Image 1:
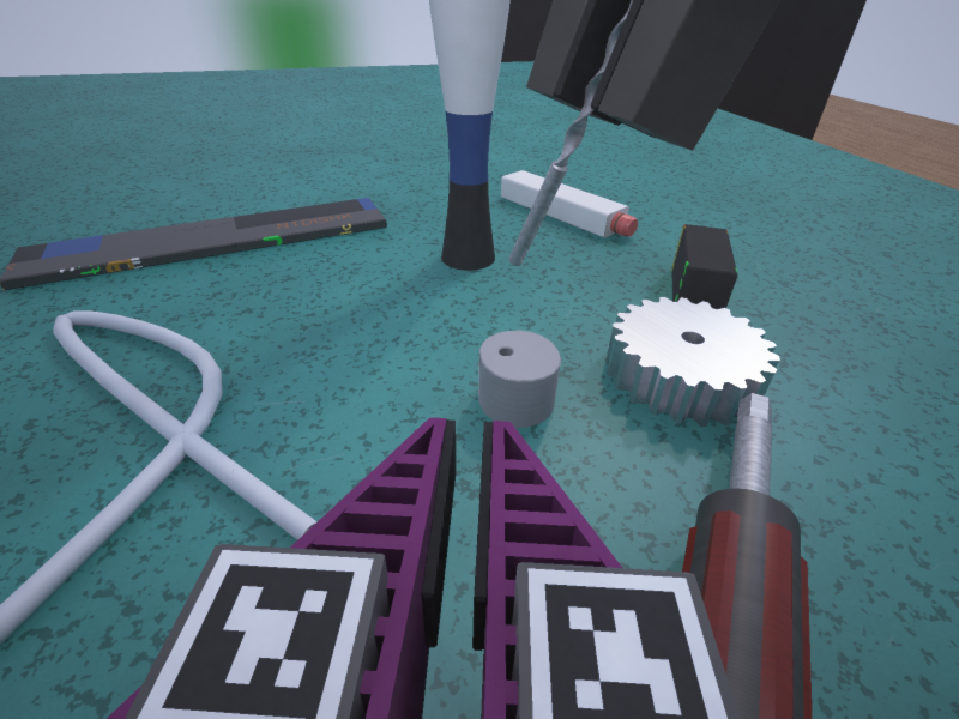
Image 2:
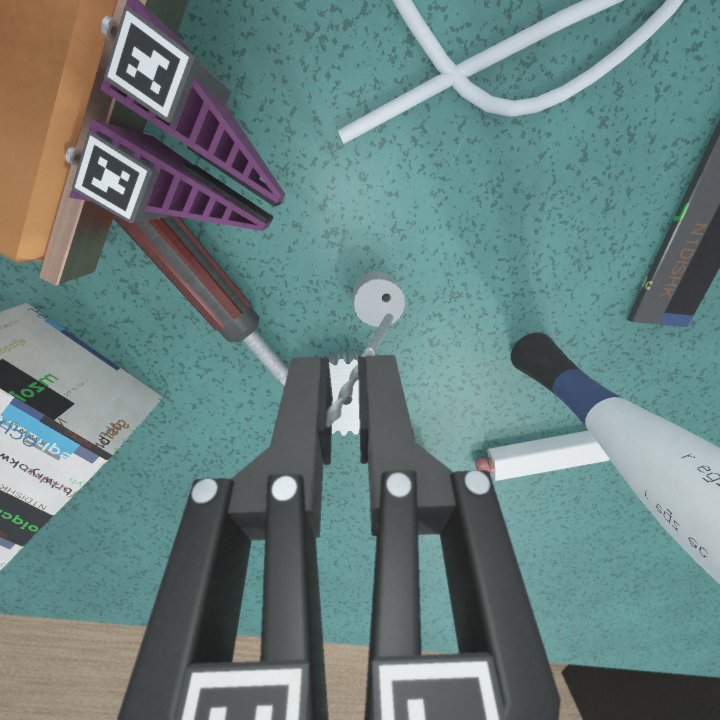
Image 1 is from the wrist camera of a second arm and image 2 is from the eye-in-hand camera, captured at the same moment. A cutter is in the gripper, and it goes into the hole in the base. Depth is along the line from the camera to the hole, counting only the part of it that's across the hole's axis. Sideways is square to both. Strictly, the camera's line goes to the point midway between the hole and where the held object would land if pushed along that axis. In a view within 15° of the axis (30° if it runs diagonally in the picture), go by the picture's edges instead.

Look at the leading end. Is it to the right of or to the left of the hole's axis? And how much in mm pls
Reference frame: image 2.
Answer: Left, 1.8 mm

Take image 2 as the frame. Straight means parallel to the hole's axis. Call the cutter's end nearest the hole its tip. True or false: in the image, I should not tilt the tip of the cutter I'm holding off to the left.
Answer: False

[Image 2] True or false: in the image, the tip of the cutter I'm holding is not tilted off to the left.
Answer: True

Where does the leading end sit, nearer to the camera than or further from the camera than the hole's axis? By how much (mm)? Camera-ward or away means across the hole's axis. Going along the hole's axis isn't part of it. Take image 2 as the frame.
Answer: Nearer, 1.3 mm

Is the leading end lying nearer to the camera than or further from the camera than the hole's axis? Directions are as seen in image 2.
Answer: Nearer
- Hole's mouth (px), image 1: (505, 351)
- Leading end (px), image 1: (514, 262)
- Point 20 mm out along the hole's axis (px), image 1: (509, 288)
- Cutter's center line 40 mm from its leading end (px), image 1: (588, 104)
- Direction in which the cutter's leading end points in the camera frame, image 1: [-0.28, 0.60, 0.75]
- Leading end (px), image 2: (389, 317)
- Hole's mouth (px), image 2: (386, 298)
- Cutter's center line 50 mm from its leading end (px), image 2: (343, 396)
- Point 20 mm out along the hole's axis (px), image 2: (392, 311)
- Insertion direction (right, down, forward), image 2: [-0.05, -0.44, 0.90]
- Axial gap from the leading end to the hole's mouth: 28.6 mm
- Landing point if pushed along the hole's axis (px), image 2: (381, 296)
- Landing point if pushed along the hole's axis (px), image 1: (508, 355)

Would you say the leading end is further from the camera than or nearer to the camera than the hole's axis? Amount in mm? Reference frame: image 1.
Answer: Nearer, 2.1 mm
